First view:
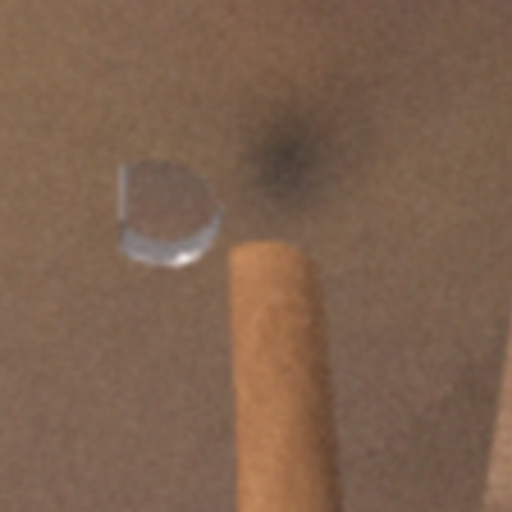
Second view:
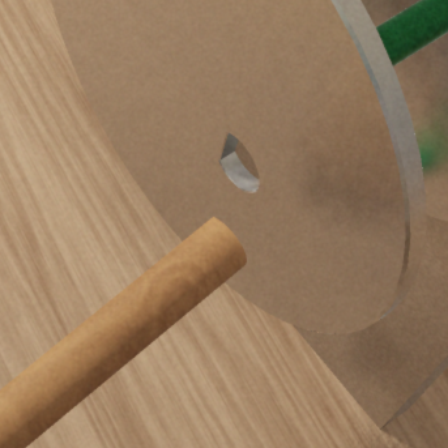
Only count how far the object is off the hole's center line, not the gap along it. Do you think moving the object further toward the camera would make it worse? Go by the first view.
Yes
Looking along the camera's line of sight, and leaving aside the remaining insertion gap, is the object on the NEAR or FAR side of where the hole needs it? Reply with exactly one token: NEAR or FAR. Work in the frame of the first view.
NEAR
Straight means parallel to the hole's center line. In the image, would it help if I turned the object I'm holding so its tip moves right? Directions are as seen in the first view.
Yes
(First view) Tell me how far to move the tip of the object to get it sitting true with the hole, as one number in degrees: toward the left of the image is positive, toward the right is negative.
-6°
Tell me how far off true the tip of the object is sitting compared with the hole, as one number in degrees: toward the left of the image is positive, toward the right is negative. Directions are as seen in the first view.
6°
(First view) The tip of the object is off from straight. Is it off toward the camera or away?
toward
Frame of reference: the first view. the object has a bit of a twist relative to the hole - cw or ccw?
ccw
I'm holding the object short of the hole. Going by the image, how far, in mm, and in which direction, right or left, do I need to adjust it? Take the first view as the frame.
9 mm, left
